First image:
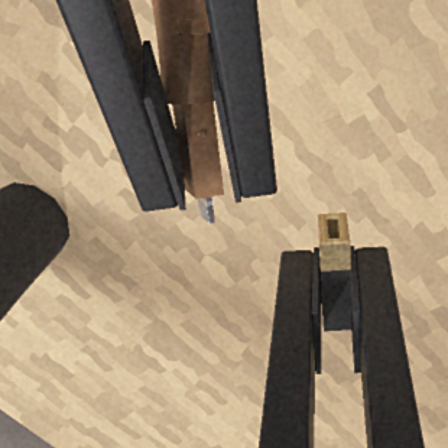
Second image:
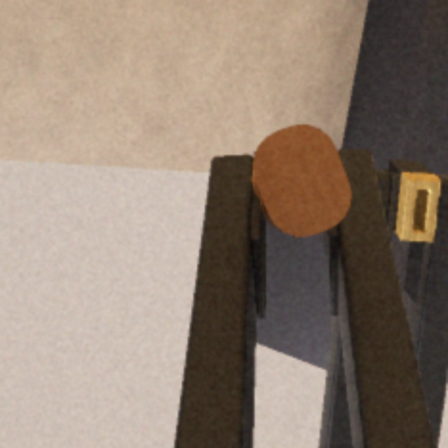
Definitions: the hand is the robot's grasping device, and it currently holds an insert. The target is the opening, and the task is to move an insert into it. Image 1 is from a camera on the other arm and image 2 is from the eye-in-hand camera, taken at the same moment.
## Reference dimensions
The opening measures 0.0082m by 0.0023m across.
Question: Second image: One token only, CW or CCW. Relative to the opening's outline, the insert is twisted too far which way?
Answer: CCW

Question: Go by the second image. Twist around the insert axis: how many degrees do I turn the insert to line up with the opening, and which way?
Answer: 24°, clockwise
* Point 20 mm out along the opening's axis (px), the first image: (330, 134)

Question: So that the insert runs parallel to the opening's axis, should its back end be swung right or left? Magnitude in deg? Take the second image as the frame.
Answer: Left, 1°

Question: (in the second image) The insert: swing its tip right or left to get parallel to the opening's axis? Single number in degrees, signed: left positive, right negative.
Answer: -1
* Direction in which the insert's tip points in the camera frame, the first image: [0.06, 0.88, 0.48]

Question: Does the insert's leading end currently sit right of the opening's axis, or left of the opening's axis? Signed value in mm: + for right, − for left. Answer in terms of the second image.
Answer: -27
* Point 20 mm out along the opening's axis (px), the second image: (443, 236)

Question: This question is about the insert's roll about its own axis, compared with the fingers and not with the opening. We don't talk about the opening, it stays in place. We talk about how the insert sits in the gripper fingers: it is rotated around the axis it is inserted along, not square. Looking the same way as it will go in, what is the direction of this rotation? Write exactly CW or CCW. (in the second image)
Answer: CCW

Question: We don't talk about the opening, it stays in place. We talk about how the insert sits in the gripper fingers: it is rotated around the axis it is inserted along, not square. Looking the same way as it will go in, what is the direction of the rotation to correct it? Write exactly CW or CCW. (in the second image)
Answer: CW
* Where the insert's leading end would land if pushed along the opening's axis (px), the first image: (209, 229)
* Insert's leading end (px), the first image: (207, 219)
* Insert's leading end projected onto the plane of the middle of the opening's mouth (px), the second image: (283, 192)
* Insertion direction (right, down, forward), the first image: [0.07, 0.74, 0.67]

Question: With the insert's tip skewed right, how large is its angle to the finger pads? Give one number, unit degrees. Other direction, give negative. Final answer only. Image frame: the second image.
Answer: -3

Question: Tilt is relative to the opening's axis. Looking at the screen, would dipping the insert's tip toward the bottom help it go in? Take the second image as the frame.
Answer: No

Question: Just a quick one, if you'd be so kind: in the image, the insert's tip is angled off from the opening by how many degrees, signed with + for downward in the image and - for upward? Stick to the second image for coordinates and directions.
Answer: +13°
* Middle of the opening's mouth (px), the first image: (333, 226)

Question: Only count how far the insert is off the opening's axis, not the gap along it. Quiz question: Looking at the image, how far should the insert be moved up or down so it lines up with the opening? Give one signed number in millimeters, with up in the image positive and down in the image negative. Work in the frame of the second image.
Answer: -4 mm
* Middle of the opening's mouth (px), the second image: (421, 210)
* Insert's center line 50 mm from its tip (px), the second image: (300, 181)
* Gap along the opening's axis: 2 mm
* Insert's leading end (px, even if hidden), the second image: (283, 194)

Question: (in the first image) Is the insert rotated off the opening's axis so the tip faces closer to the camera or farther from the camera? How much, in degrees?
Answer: Closer, 13°

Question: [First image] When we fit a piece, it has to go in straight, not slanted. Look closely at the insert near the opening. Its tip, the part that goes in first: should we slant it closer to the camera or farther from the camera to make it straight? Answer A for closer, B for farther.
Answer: B
